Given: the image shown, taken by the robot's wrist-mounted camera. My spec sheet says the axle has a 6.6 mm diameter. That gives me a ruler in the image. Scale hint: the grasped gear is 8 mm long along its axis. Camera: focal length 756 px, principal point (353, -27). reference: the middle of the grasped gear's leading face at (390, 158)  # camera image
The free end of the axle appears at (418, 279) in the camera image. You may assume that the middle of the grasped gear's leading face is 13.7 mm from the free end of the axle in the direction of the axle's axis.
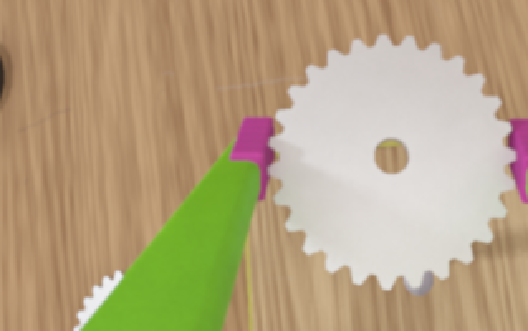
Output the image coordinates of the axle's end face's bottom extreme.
(419, 295)
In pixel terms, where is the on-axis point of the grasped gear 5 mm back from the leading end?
(391, 156)
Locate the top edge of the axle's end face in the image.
(418, 263)
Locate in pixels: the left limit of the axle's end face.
(403, 279)
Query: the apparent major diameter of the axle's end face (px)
32 px
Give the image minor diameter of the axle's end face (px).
30 px
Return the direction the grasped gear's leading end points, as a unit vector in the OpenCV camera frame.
[0.02, 0.28, 0.96]
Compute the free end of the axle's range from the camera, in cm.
18.0 cm
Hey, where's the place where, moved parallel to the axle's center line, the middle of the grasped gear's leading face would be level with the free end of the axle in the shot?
(389, 161)
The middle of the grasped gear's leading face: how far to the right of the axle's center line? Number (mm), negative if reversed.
-6.2
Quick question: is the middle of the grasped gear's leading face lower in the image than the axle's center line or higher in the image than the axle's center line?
Higher
